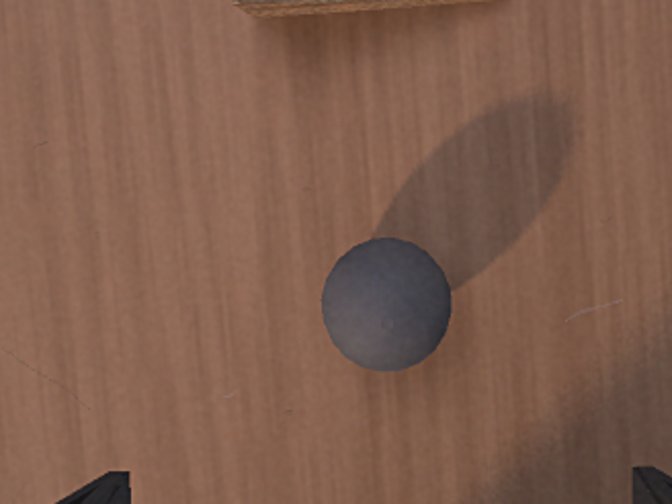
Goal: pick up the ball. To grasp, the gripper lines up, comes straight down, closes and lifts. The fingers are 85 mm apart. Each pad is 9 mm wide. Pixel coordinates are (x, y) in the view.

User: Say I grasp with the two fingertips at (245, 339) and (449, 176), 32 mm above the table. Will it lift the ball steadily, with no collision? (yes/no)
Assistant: no
